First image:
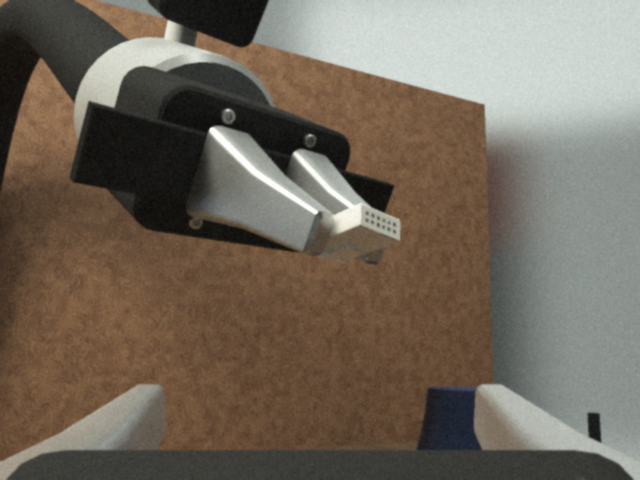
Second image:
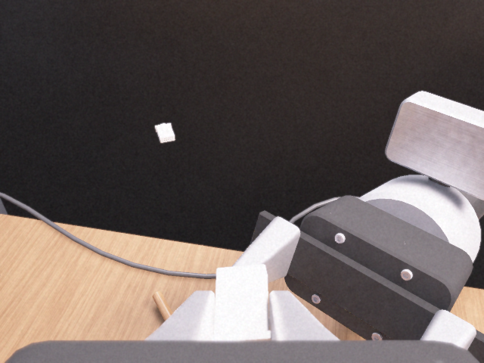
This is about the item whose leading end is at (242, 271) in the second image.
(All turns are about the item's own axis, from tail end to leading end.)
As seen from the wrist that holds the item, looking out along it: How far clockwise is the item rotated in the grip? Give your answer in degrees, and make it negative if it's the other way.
-9

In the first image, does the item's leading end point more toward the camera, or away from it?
Toward

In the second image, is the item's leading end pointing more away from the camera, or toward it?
Away
